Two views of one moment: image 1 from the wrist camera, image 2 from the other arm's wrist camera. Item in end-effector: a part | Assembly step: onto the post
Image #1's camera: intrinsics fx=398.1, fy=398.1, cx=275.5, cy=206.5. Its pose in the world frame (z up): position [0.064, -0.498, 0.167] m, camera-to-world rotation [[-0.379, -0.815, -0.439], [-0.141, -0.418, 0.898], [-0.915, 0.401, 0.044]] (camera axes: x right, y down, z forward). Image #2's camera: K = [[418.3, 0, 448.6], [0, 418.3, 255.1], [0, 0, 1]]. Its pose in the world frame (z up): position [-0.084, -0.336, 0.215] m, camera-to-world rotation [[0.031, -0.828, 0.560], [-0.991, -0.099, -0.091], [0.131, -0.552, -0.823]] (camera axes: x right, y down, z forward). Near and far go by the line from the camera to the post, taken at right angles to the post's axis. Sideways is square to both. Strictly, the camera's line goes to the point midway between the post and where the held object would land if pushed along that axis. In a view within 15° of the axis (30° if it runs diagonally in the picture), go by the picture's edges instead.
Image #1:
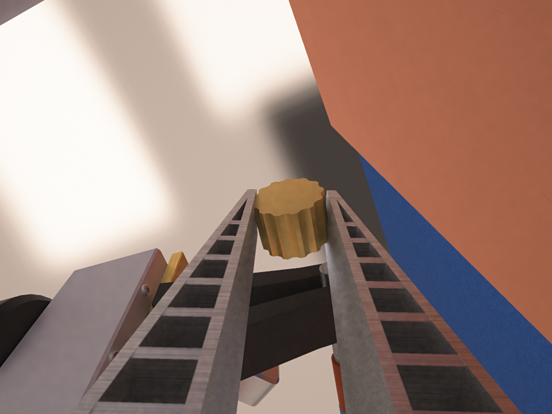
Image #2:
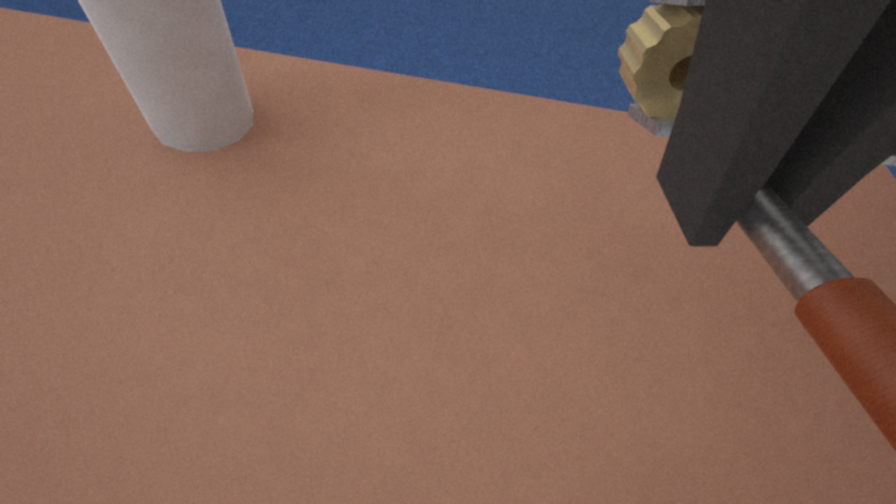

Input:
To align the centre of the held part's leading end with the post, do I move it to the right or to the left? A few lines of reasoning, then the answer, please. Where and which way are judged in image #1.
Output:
Leading end at (295, 237), post at (329, 267)
Gap along the axis ≈ 12.8 mm
Pushed straight on, it lands at (301, 269)
Its miss has a component of 27.7 px to the left
Scale that way ≈ 3.04 px/mm
Offset = 27.7 / 3.04 = 9.1 mm
Final answer: Right

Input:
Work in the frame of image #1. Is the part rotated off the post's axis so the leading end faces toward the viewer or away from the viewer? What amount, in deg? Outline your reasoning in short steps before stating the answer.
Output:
If it were straight, the part would be seen about 59° from end-on
It's seen about 55° from end-on
Its back end leans 59 - 55 = 4° toward the viewer, so its leading end points away from the viewer
Final answer: Away, 4°

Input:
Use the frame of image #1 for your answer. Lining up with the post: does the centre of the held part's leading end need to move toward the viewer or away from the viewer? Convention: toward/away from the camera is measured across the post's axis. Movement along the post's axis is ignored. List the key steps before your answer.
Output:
Image #1: leading end at (295, 237), post at (329, 267)
Image #2: leading end at (687, 73), post at (701, 143)
Let g be the gap along the axis, d the offset away from image #1's camera, and s the offset to the right in image #1
s ≈ -9.1 mm
In image #1 it looks 10.8 mm out along the axis: 0.81 g + 0.58 d + 0.02 s = 10.8
In image #2 it looks 6.2 mm across the axis (right is positive): -0.64 d - 0.77 s = 6.2
Solving: g = 12.7 mm, d = 1.3 mm
Final answer: Toward
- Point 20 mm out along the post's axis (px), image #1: (321, 214)
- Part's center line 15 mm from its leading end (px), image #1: (287, 196)
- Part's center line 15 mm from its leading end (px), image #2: (667, 48)
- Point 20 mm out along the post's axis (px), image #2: (665, 100)
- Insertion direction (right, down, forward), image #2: [0.00, 0.70, -0.72]
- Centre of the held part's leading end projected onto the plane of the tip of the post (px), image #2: (715, 99)

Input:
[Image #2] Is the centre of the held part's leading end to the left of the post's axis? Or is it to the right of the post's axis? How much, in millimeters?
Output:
Right, 6.5 mm

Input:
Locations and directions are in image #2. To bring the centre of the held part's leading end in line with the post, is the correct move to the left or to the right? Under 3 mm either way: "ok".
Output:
Left
